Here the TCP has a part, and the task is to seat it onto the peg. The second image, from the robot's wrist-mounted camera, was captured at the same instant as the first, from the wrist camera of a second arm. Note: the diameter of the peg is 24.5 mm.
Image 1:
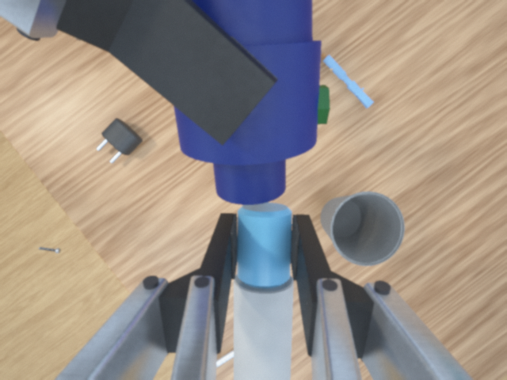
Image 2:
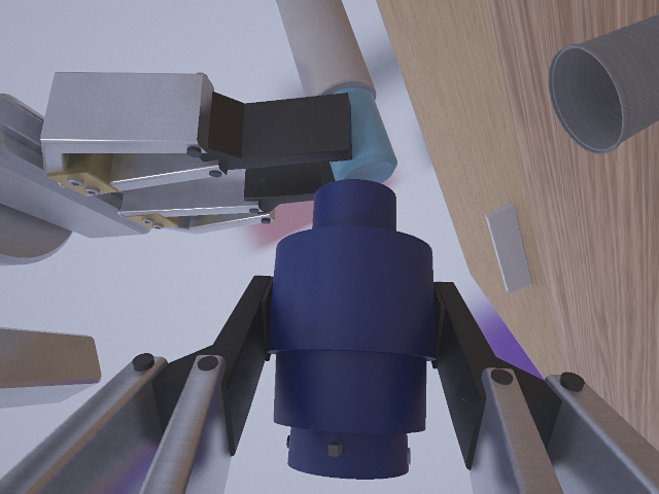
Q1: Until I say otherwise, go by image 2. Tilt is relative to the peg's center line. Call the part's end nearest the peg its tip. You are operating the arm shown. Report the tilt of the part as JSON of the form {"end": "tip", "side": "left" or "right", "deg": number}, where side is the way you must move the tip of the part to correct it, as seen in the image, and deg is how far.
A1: {"end": "tip", "side": "left", "deg": 17}

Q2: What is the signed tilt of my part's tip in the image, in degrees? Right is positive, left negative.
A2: 17°

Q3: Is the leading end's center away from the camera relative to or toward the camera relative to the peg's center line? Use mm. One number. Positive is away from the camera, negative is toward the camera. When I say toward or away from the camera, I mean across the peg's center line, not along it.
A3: -6.1

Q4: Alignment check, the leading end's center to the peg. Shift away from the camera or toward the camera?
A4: Away

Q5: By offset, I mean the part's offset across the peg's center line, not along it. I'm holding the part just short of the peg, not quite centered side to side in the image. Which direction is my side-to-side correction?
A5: Rightward.

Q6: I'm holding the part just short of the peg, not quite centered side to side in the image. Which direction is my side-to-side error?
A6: Leftward.
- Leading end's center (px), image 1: (250, 188)
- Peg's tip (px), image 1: (264, 206)
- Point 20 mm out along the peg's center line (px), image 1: (265, 162)
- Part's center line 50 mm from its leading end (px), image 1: (244, 60)
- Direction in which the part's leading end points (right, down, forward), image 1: [0.04, 0.90, 0.44]
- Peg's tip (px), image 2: (368, 177)
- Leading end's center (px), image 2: (354, 198)
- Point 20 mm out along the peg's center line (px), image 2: (384, 224)
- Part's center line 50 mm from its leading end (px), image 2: (351, 340)
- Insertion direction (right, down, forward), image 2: [-0.26, -0.91, 0.32]
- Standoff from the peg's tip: 9.2 mm
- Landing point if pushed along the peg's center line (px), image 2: (347, 176)
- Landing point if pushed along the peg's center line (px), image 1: (250, 209)
